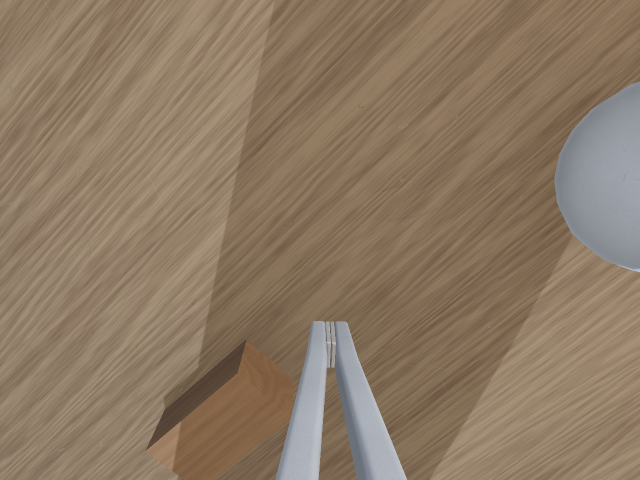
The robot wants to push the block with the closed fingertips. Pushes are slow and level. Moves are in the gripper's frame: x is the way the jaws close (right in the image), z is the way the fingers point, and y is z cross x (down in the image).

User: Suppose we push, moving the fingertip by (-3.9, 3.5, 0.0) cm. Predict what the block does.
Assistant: It slides along with almost no turn.

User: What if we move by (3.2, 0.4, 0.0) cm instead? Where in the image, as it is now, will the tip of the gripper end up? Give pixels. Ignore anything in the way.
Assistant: (402, 342)
